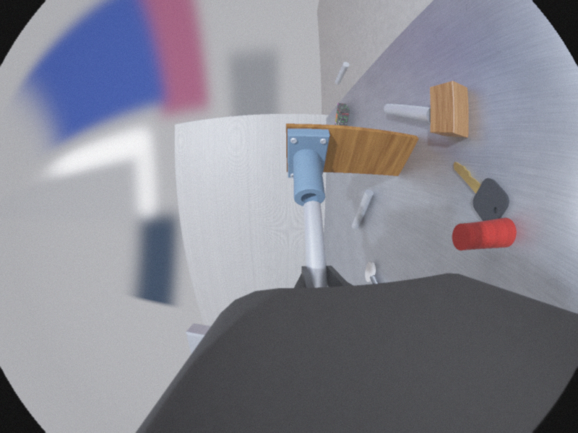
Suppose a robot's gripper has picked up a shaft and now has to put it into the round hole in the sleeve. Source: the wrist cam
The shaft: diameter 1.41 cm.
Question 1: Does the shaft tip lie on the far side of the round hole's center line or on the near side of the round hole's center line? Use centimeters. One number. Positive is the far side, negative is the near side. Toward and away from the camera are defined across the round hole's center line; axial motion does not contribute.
0.14
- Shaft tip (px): (312, 206)
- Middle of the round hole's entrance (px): (309, 198)
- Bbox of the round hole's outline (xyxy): [300, 193, 318, 203]
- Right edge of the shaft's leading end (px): (320, 205)
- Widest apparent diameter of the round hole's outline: 18 px
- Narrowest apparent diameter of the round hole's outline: 10 px
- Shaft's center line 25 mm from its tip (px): (314, 233)
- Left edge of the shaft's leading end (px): (303, 206)
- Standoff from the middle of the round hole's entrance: 0.67 cm
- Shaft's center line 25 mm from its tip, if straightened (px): (314, 233)
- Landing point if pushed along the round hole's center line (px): (311, 199)
